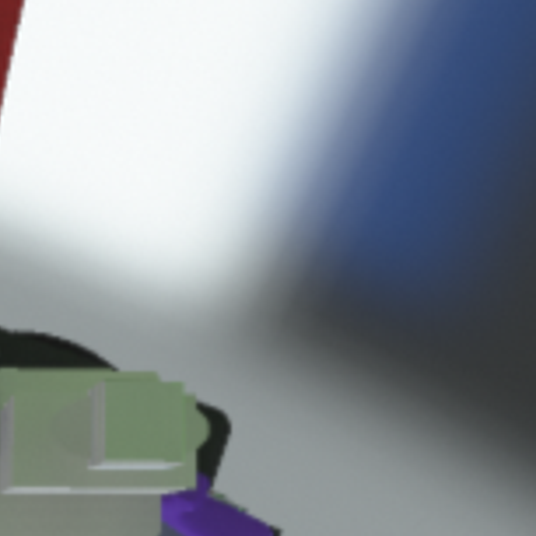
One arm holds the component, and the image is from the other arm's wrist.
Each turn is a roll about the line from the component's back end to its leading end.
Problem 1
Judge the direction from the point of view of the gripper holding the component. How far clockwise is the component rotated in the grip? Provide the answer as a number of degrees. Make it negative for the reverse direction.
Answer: 19.5

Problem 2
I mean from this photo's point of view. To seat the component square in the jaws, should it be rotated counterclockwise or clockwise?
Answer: clockwise
